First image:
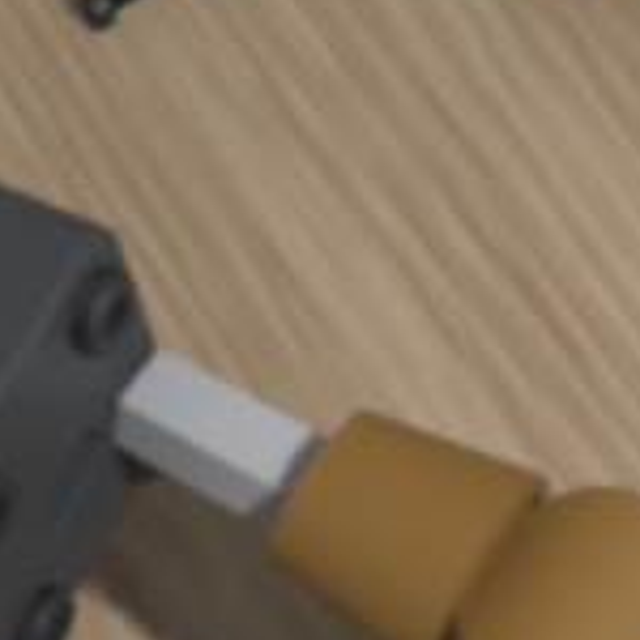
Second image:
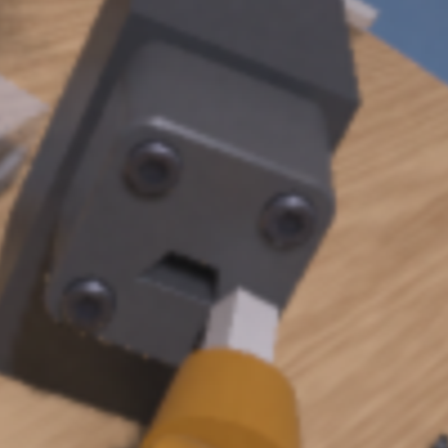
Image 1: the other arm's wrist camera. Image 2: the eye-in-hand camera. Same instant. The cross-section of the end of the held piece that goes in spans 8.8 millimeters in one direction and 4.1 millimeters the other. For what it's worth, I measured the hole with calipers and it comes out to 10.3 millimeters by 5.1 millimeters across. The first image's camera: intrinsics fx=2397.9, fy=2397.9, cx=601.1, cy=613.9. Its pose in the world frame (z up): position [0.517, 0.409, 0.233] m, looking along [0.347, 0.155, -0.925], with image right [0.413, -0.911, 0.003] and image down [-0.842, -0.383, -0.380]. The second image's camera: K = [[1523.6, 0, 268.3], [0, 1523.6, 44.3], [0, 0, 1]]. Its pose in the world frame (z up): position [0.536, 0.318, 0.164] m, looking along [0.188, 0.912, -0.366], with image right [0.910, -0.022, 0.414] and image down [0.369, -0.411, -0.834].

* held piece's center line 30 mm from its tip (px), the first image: (472, 570)
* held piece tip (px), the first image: (141, 387)

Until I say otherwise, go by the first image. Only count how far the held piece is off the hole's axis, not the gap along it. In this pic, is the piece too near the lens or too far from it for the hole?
Too far
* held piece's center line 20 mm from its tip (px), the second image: (234, 411)
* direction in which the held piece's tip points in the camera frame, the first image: [-0.87, -0.48, 0.15]
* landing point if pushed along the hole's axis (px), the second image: (251, 307)

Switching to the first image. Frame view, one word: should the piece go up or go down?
down

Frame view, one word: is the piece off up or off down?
up
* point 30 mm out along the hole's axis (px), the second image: (177, 433)
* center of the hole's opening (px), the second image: (185, 276)
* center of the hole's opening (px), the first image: (73, 476)
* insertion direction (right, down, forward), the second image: [-0.02, -0.41, 0.91]
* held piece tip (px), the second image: (251, 310)
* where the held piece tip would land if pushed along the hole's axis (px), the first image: (134, 384)

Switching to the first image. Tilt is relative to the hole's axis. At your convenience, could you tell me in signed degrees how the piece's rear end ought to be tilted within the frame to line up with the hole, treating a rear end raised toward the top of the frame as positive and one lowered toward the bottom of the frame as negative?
+6°

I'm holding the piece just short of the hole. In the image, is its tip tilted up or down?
Up

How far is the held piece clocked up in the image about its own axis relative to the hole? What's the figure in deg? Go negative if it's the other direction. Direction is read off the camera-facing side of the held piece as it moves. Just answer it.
+4
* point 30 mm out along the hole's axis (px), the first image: (428, 628)
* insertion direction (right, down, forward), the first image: [-0.91, -0.38, 0.15]
